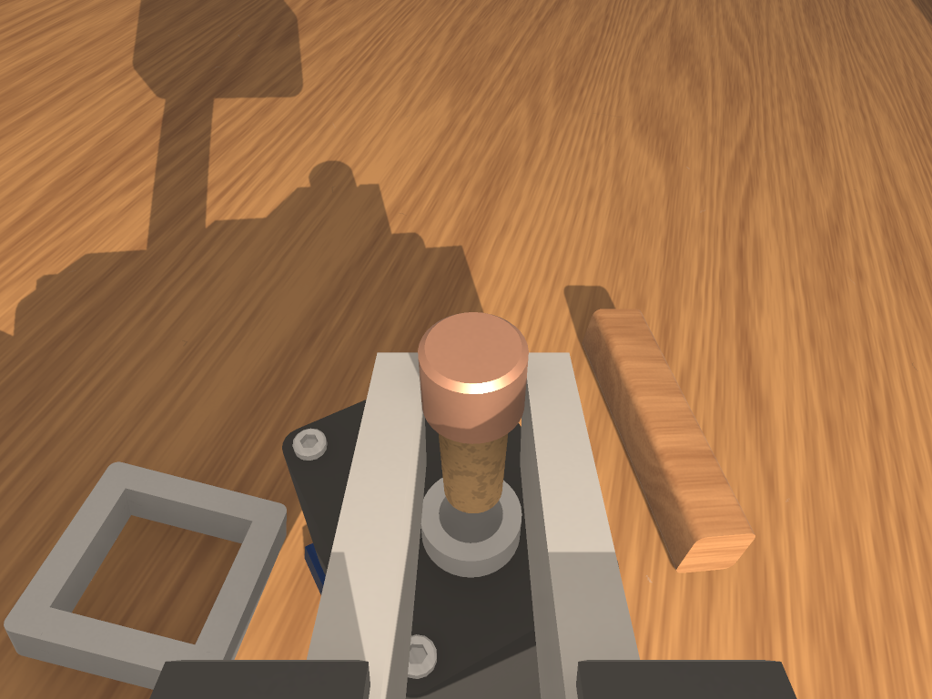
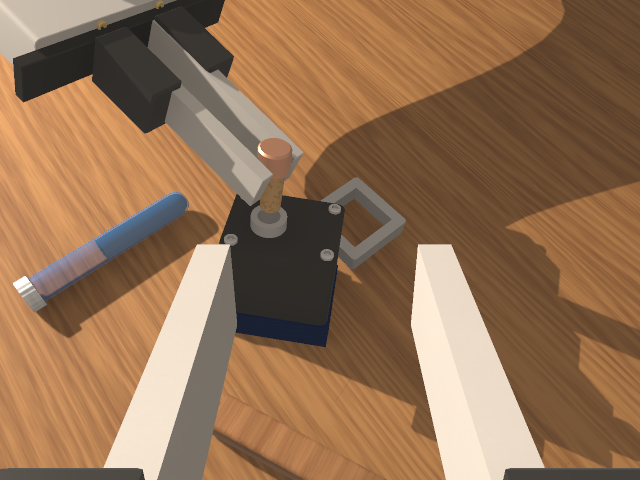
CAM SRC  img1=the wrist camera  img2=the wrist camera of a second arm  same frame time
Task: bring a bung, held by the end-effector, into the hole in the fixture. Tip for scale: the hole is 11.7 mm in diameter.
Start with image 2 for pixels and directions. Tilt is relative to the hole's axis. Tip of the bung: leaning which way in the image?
Left
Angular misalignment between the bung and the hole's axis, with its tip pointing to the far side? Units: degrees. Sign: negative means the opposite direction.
+1
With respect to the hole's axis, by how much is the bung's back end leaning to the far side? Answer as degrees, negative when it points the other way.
-1
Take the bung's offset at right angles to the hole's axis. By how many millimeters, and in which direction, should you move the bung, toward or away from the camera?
1 mm away from the camera
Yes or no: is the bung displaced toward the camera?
Yes
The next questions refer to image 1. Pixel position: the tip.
(473, 487)
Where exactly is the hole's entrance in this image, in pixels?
(470, 513)
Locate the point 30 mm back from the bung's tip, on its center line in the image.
(473, 376)
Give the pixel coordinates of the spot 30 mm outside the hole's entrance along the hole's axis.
(471, 417)
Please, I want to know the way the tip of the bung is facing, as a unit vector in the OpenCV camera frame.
[0.00, 0.68, 0.73]
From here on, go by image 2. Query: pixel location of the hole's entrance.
(269, 215)
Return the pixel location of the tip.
(270, 205)
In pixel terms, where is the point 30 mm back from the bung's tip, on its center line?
(274, 158)
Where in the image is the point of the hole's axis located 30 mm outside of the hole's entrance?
(270, 169)
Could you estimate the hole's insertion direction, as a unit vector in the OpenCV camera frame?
[-0.10, 0.70, 0.71]
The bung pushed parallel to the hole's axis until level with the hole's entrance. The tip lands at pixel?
(269, 217)
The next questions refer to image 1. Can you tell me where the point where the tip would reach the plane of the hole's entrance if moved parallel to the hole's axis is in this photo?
(473, 509)
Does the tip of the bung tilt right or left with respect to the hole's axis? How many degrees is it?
0°
